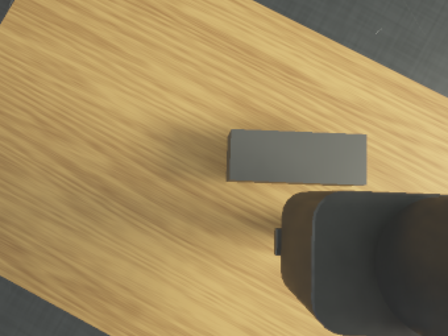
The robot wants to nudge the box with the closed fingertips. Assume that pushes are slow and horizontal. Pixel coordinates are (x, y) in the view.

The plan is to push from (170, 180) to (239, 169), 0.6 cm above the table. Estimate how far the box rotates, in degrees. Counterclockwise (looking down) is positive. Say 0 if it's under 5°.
0
